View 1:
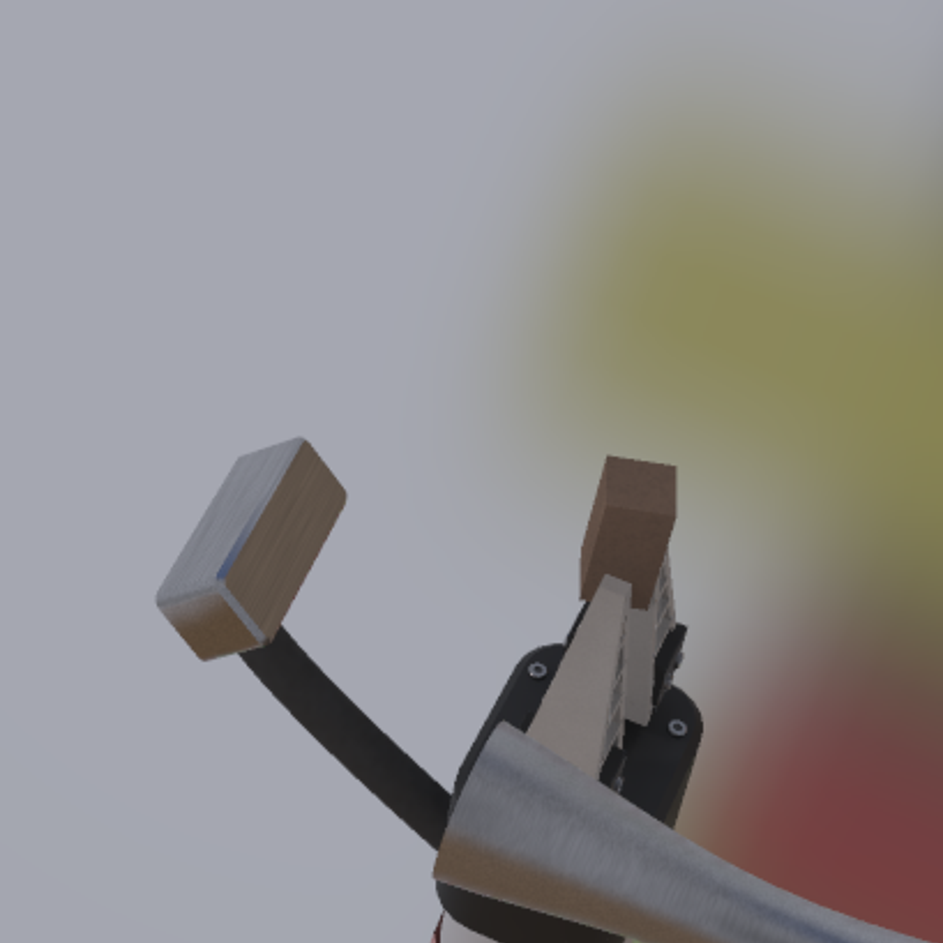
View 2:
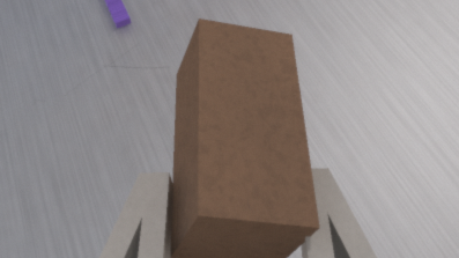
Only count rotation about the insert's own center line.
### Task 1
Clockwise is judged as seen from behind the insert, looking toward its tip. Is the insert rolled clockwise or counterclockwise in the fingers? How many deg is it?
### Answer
Clockwise, 20°
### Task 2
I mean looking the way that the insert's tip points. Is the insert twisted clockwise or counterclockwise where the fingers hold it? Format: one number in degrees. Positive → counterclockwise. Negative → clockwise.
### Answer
-20
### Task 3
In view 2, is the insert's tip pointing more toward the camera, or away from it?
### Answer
Away
